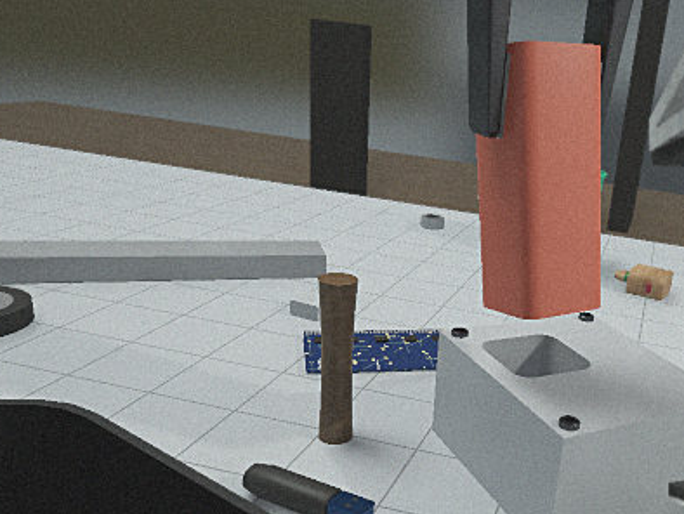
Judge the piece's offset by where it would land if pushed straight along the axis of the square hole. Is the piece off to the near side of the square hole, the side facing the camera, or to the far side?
near

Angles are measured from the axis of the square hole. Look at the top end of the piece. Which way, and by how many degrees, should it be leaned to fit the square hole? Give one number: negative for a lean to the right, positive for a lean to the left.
-8°

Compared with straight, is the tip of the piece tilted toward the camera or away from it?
The tip is tilted 8° toward the camera.

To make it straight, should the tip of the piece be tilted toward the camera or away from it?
The tip should be tilted 8° away from the camera.
